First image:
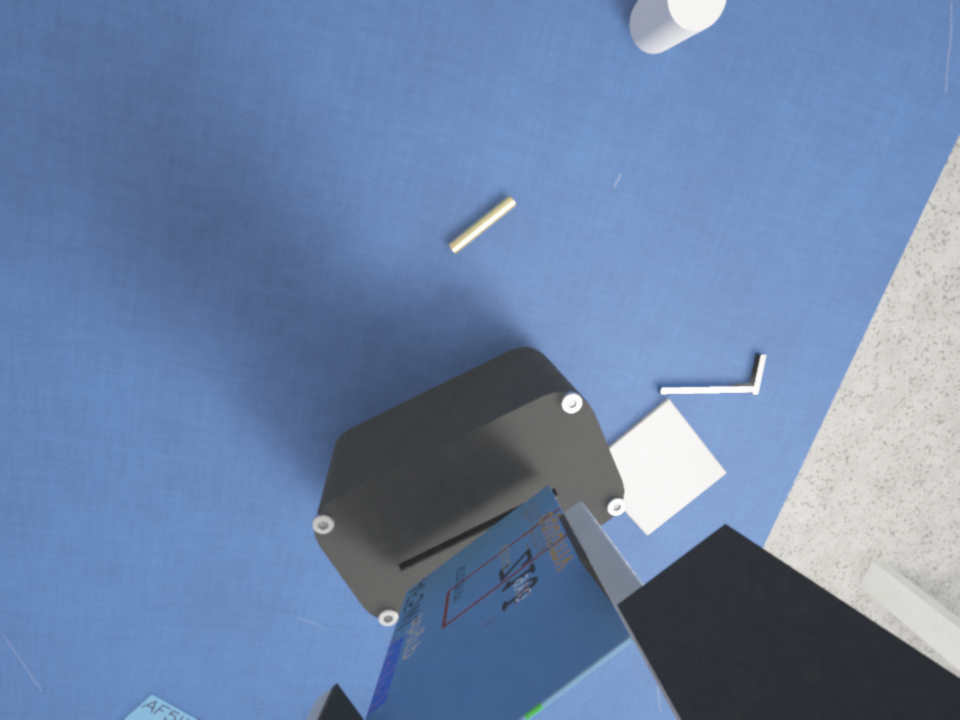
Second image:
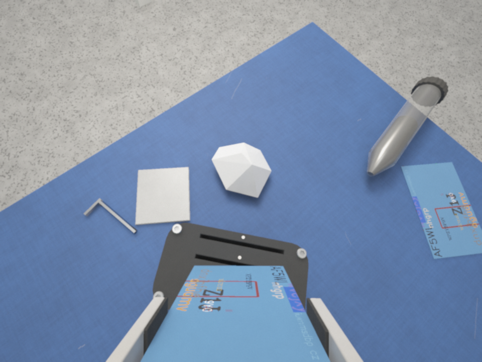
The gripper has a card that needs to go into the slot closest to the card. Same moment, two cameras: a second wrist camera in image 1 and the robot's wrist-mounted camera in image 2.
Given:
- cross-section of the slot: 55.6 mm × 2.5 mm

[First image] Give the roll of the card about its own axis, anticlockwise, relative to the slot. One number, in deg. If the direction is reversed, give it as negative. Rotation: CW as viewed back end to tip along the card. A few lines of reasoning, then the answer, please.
Across its tip, its midline runs from (411, 589) to (545, 488)
Matched to the slot, that would run from (403, 575) to (553, 502)
So it's rolled about 11° anticlockwise
Answer: 11
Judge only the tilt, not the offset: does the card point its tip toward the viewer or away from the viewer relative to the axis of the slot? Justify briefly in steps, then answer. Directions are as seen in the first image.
Tip at (478, 538)
50 mm back along its center line: (477, 622)
If it were straight, that would be at (512, 688)
The difference has a component of 60.4 px toward the viewer
At about 3.6 px/mm, that's 60.4 / 3.6 = 16.8 mm
Its back end leans asin(16.8 / 50) = 20° that way, so its tip points away from the viewer
Answer: Away
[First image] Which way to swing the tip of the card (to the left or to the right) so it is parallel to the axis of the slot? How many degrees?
Left, 5°
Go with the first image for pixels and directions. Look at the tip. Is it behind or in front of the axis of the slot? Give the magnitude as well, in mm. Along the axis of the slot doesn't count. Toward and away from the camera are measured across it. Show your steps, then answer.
Tip at (478, 538), slot at (477, 529)
Gap along the axis ≈ 5.8 mm
Pushed straight in, it lands at (475, 527)
Its miss has a component of 3.1 px toward the viewer
Scale that way ≈ 2.65 px/mm
Offset = 3.1 / 2.65 = 1.2 mm
Answer: In front, 1.2 mm
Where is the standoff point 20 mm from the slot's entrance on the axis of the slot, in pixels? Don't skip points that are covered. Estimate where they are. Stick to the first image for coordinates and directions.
(487, 574)
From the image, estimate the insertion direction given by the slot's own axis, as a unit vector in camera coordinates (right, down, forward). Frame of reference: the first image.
[-0.14, -0.30, 0.94]
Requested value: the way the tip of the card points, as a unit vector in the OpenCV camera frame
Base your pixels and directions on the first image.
[0.01, 0.01, 1.00]
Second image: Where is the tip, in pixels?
(238, 266)
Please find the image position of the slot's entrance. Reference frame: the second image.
(238, 264)
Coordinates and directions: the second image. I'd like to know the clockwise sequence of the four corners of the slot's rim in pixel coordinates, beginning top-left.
(195, 254), (281, 271), (281, 275), (194, 258)
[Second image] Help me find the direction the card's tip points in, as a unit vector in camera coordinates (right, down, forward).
[0.01, 0.01, 1.00]
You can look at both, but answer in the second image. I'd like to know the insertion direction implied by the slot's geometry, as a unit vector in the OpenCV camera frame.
[-0.06, 0.35, 0.93]
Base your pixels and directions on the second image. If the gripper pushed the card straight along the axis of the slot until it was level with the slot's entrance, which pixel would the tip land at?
(238, 266)
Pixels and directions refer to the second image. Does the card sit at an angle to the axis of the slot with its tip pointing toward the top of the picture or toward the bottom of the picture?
Up
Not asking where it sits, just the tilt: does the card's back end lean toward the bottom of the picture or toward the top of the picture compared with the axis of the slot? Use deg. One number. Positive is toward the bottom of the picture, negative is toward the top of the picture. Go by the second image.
20
